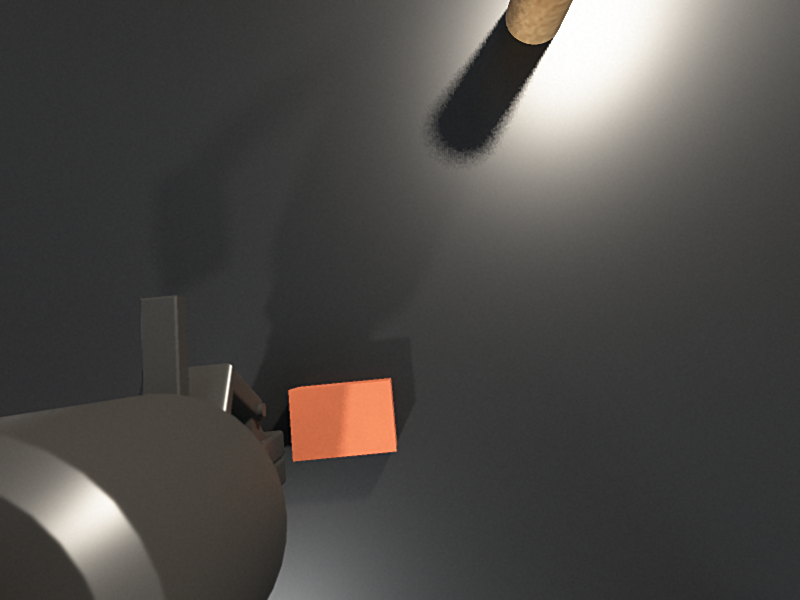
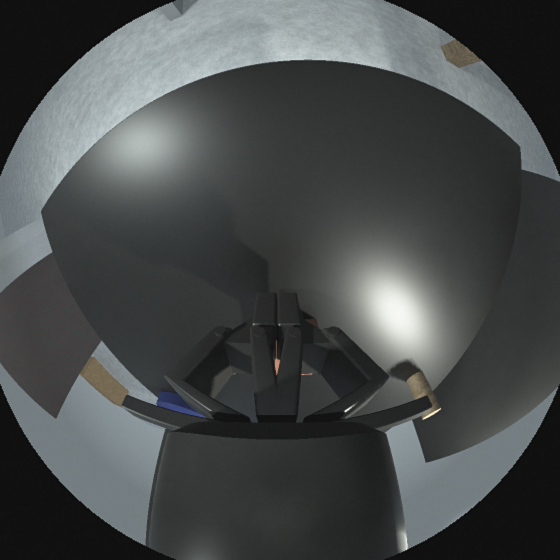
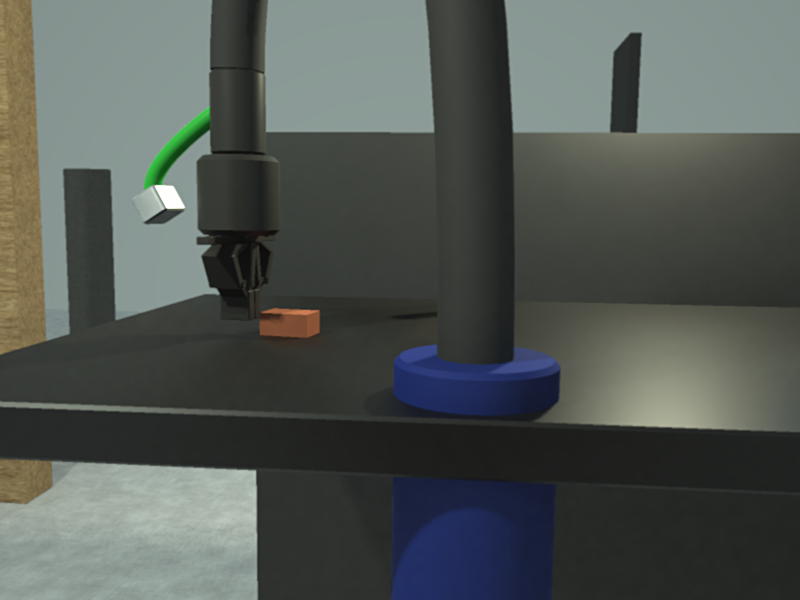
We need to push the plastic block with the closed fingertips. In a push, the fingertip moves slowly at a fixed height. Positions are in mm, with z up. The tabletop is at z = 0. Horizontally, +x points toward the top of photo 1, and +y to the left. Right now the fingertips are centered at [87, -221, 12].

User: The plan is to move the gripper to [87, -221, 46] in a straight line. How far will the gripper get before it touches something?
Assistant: All the way
